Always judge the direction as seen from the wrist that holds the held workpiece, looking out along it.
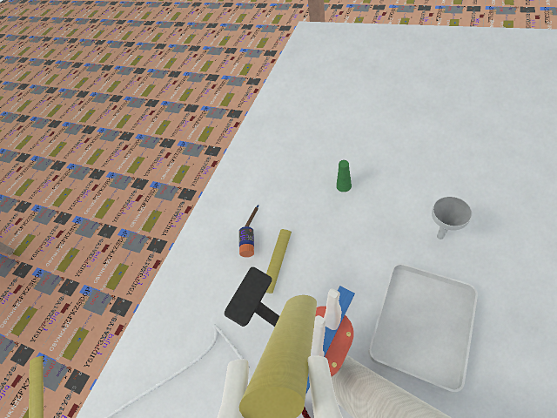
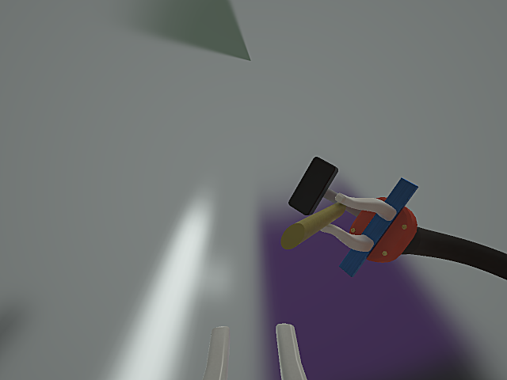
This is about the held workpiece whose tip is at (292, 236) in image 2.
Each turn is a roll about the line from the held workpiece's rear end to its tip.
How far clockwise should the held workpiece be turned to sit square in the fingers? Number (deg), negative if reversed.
8.6
